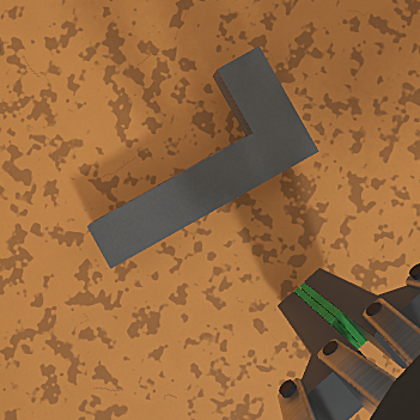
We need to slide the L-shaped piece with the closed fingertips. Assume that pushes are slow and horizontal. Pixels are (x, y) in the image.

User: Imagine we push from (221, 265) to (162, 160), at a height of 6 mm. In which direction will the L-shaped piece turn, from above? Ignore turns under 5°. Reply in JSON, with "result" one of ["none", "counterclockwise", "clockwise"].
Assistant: {"result": "clockwise"}
